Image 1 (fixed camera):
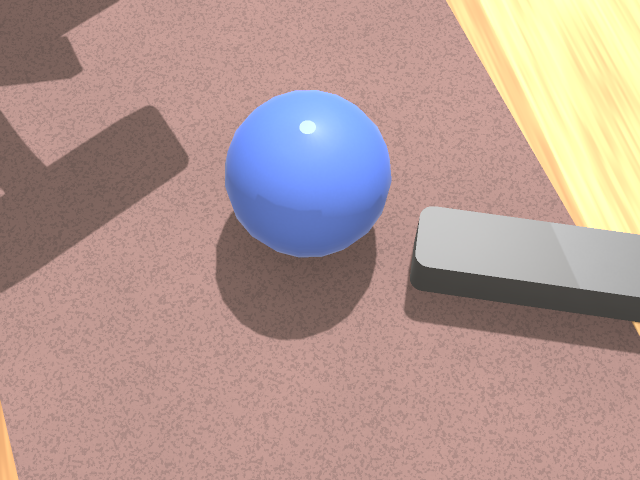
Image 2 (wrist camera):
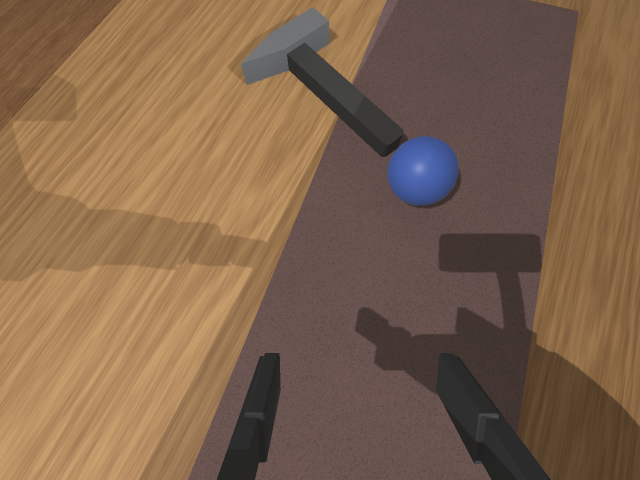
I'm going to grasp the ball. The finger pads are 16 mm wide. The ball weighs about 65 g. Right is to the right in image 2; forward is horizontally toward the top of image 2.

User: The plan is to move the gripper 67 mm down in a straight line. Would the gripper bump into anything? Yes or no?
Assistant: No
